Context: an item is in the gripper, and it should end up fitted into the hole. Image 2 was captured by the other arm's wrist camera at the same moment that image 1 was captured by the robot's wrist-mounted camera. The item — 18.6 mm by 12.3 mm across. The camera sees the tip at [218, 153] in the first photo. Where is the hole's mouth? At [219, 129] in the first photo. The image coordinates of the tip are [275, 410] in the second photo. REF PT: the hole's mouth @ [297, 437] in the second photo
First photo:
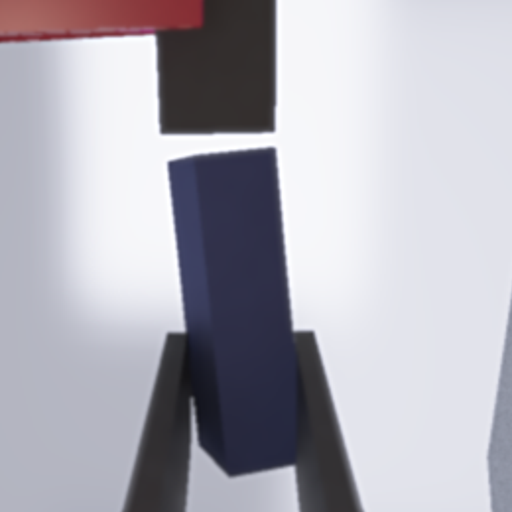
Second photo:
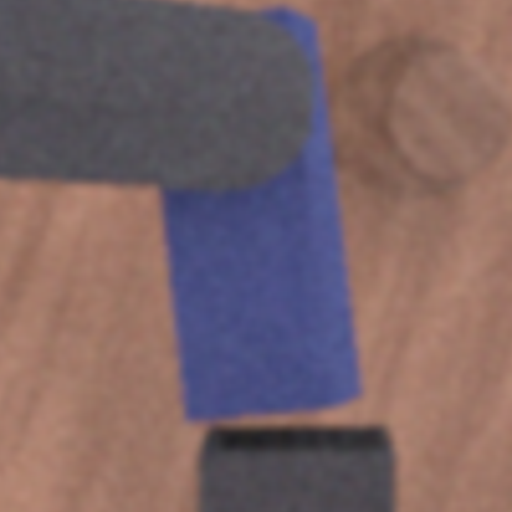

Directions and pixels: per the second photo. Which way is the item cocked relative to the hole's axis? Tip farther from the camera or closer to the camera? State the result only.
Closer

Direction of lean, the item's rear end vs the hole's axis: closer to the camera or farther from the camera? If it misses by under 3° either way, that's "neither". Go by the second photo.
Farther

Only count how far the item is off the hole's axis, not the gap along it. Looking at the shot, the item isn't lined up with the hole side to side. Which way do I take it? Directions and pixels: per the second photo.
Right

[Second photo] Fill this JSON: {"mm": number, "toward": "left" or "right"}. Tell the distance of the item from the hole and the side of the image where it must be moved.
{"mm": 3, "toward": "right"}

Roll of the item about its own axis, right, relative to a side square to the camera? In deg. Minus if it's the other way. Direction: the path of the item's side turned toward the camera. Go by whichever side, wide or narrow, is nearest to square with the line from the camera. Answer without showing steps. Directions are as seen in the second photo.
-19

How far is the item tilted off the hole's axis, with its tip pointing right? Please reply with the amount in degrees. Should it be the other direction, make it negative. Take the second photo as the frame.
7

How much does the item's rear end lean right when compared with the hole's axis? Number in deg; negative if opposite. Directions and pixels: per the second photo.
-7

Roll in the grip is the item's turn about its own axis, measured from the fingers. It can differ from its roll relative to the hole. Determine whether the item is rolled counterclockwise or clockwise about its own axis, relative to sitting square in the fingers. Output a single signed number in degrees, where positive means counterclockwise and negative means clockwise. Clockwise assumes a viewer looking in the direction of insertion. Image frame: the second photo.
-17

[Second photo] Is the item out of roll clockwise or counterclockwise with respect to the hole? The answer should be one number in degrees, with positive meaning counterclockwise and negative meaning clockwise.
-17
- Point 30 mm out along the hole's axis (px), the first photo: [222, 320]
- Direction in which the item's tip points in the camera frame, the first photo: [-0.11, -0.98, -0.19]
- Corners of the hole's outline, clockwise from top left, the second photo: [219, 427], [376, 427], [381, 449], [212, 449]
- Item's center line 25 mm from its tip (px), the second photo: [251, 203]
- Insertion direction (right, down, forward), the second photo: [0.00, 1.00, -0.04]
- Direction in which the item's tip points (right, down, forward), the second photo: [0.12, 0.98, -0.13]
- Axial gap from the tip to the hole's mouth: 3 mm
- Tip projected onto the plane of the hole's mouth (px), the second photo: [275, 438]
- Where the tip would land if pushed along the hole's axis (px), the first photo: [217, 130]

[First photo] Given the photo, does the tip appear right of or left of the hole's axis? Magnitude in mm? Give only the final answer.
0 mm
